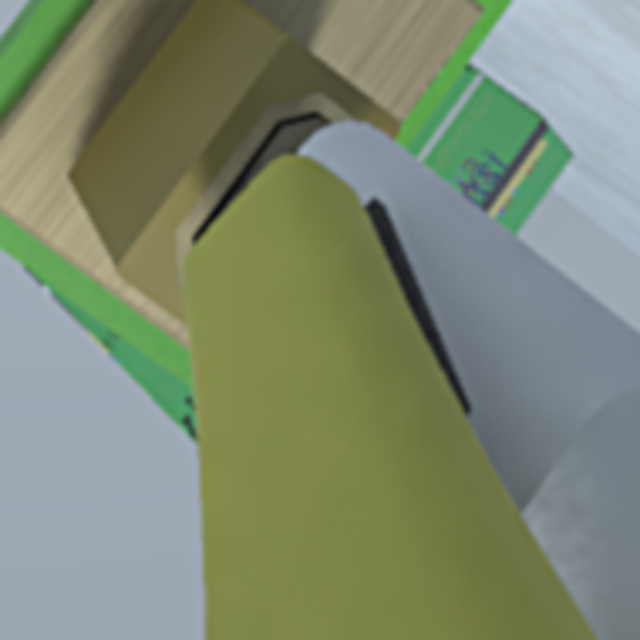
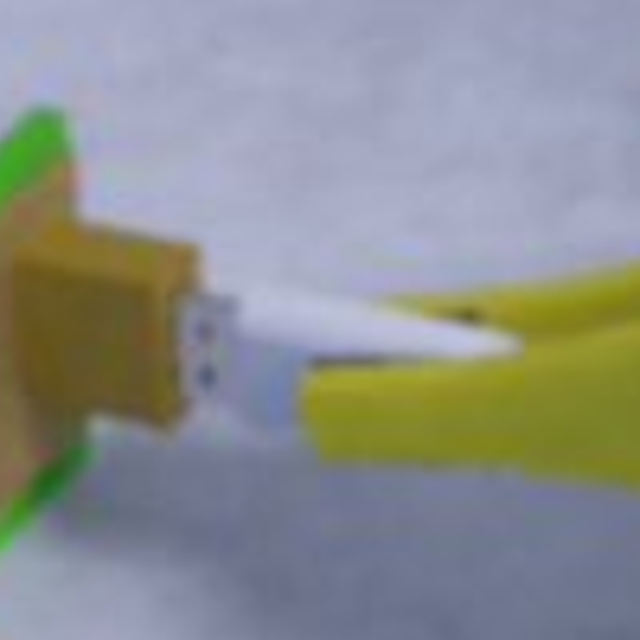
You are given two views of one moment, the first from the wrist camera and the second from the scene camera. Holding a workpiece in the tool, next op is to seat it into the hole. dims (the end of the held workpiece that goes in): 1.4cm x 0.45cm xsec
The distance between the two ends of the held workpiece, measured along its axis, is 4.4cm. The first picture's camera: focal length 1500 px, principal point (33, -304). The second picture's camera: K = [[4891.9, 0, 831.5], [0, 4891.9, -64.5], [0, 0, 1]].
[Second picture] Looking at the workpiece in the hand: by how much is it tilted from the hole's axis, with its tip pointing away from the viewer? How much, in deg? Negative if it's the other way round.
0

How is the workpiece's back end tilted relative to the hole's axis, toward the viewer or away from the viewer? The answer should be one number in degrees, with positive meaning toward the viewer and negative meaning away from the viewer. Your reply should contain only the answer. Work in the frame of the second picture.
0

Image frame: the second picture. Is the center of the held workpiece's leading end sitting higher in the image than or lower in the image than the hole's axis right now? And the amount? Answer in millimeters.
0.1 mm lower

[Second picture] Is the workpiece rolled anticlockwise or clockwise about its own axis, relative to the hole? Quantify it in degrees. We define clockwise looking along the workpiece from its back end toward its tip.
0°

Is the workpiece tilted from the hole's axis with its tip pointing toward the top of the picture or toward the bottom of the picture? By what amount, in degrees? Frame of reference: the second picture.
0°
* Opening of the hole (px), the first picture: (261, 197)
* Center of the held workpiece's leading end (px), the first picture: (265, 200)
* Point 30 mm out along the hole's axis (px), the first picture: (440, 402)
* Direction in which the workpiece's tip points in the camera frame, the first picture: [-0.16, -0.02, 0.99]
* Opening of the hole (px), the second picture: (183, 337)
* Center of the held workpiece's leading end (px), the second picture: (183, 339)
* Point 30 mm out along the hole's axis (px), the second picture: (410, 385)
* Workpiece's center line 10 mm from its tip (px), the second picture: (258, 355)
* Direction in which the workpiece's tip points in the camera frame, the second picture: [-0.93, -0.17, 0.32]
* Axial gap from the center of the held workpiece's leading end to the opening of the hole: 0.2 mm
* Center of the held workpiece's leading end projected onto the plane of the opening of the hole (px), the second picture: (182, 338)
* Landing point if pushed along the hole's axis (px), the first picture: (264, 199)
